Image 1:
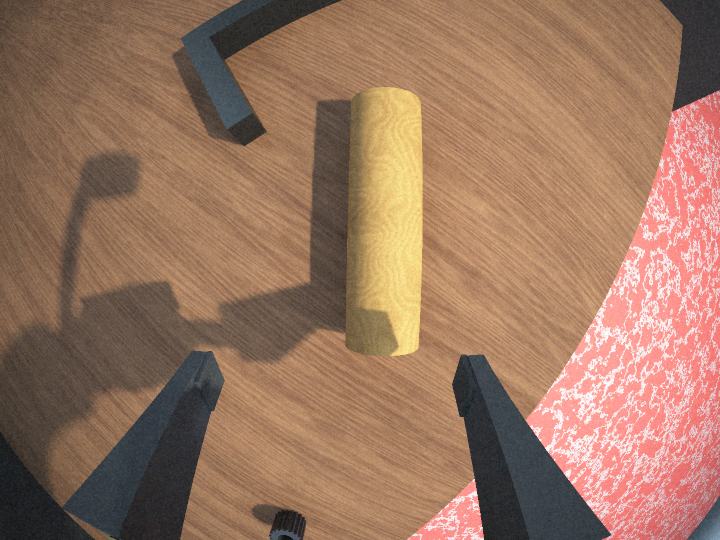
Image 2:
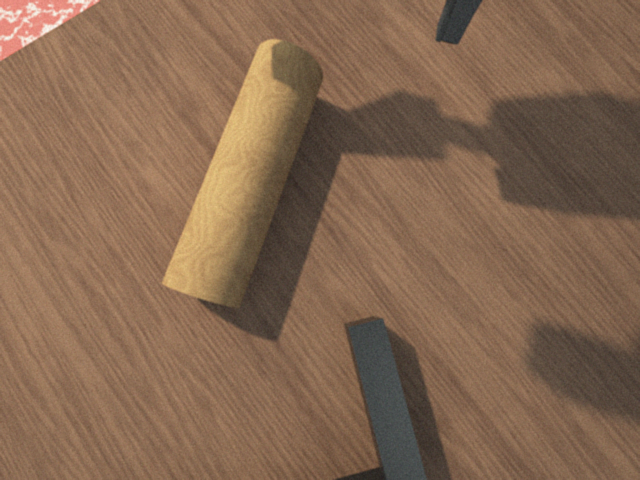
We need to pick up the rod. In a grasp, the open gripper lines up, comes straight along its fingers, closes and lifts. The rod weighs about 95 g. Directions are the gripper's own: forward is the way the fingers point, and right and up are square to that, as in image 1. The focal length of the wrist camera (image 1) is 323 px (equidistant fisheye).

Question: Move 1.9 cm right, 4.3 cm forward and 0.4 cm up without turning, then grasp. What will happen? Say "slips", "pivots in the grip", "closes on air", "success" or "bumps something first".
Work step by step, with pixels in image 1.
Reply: Open fingertips: (282, 295) and (474, 294)
Their height above the table: 3.8 cm
Way in: clear.
The fingers overlap it by 0.6 cm from their tips.
They meet a corner or a slope.
That's too steep for friction to hold.
Answer: slips

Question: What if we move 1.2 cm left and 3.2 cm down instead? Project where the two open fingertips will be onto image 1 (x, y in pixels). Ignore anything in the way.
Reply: (217, 408) and (416, 416)

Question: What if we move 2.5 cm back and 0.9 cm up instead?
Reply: (189, 402) and (477, 410)
